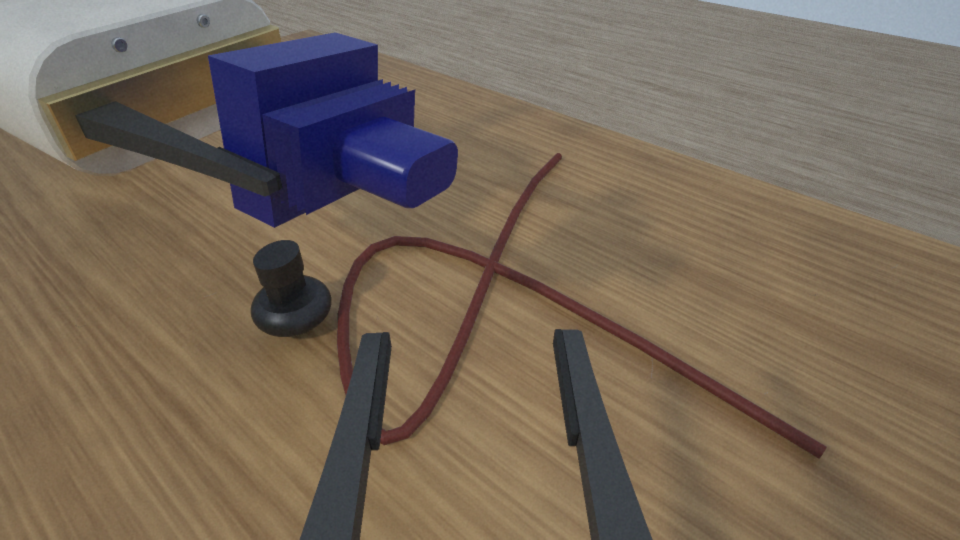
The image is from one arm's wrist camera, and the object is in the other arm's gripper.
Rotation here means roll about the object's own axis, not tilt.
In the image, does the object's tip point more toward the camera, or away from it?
toward
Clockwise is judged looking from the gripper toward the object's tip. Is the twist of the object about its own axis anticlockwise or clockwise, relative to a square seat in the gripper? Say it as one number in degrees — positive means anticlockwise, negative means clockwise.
7
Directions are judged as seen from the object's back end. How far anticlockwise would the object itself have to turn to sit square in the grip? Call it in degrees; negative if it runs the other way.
-7
